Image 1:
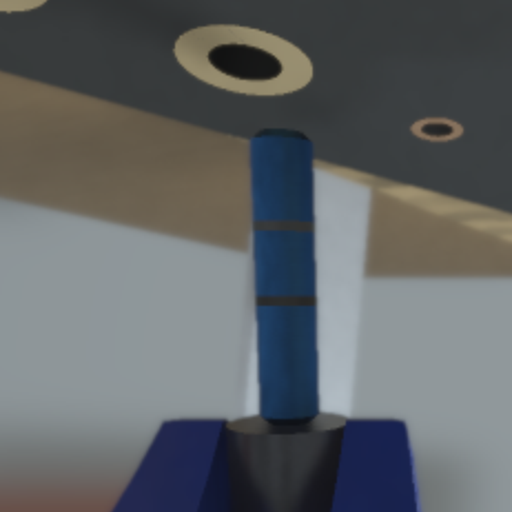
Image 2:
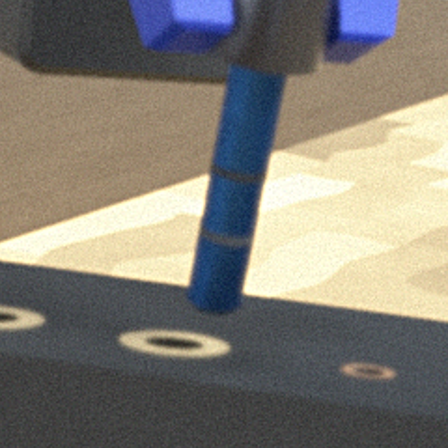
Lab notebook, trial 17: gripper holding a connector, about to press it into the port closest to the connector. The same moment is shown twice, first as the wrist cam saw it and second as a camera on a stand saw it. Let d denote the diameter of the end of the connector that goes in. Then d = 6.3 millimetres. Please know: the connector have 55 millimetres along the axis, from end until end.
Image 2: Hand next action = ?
Swing the connector's back end 5° left and 13° away from the camera, pivoting on its tip. Move the connector 3.9 mm left and 2.9 mm away from the camera. Then push it straight in.
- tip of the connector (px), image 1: x=281, y=132
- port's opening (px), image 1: x=245, y=62
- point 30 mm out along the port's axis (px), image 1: x=233, y=370
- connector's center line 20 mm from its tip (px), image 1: x=287, y=328
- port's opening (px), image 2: x=174, y=343
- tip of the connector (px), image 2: x=212, y=307
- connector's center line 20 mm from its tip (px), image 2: x=244, y=142
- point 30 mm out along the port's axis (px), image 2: x=196, y=83
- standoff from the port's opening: 5.2 mm
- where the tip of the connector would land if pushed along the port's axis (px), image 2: x=208, y=351
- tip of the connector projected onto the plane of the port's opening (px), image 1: x=282, y=84
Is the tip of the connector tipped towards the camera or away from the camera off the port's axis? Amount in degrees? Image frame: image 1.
13° towards
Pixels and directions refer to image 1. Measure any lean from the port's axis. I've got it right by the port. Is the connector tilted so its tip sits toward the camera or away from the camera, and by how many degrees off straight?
Tip toward the camera, 13°
